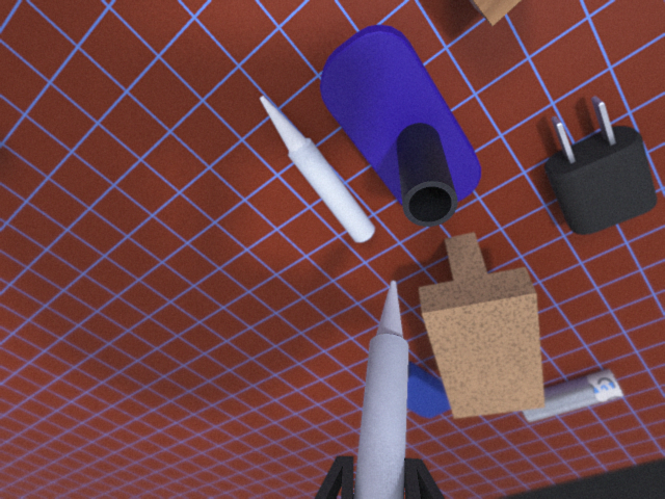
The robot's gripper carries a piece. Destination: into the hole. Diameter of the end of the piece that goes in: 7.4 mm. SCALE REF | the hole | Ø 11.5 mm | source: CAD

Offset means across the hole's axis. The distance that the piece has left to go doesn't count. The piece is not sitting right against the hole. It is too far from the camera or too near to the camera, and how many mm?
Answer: Too far from the camera, by 20.4 mm.
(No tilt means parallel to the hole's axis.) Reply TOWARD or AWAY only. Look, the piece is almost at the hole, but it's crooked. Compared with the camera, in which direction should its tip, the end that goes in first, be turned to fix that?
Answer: AWAY
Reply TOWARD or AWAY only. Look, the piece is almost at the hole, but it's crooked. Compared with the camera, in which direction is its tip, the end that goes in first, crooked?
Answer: TOWARD
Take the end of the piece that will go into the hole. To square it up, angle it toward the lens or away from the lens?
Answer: Away from the lens
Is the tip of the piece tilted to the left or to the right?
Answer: The tip is tilted to the right.
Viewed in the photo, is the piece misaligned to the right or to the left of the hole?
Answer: Left
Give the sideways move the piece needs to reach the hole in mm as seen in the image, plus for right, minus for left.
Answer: +12.7 mm
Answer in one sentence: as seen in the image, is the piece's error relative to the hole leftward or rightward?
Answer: Its error is leftward.
